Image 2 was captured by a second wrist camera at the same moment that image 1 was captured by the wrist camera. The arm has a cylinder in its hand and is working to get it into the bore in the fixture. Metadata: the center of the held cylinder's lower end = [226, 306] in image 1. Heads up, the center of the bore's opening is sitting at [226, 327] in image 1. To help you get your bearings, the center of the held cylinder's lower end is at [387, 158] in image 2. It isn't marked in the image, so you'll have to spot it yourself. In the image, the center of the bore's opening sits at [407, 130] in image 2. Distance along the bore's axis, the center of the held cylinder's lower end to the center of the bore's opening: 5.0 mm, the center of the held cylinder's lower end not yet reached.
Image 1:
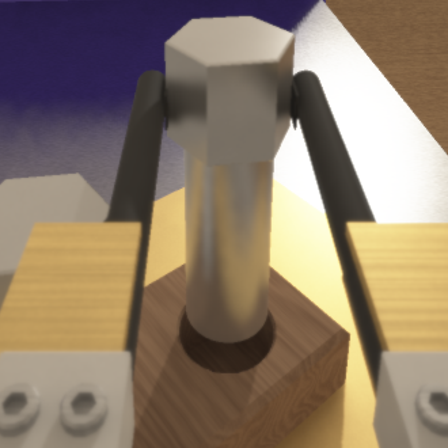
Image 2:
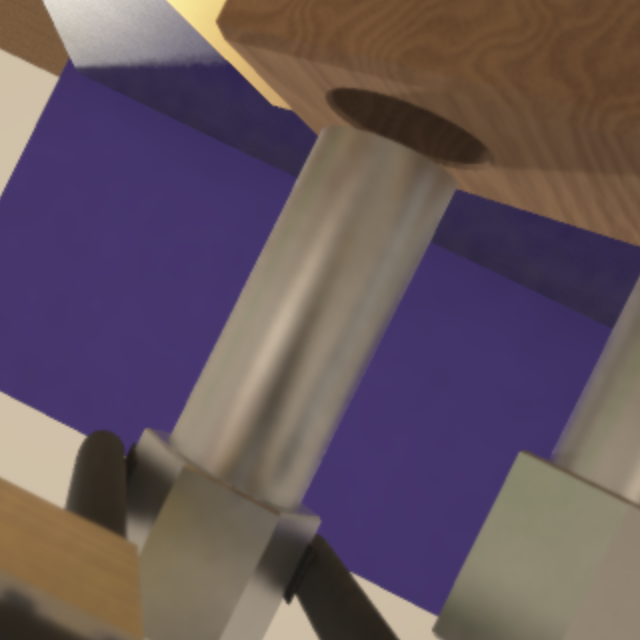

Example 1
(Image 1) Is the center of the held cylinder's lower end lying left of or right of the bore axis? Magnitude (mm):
0.0 mm

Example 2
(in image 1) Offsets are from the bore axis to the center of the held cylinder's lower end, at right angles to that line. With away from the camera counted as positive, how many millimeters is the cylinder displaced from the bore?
2.8 mm

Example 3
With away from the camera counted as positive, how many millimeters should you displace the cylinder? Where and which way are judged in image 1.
-2.8 mm

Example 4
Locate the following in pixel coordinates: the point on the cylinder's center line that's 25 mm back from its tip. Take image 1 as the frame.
[227, 238]

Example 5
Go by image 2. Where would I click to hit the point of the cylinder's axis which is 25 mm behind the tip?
[322, 289]

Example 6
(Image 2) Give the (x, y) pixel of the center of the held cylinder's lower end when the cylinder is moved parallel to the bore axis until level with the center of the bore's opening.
[400, 132]

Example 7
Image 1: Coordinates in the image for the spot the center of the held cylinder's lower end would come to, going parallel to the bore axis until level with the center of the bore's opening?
[226, 319]
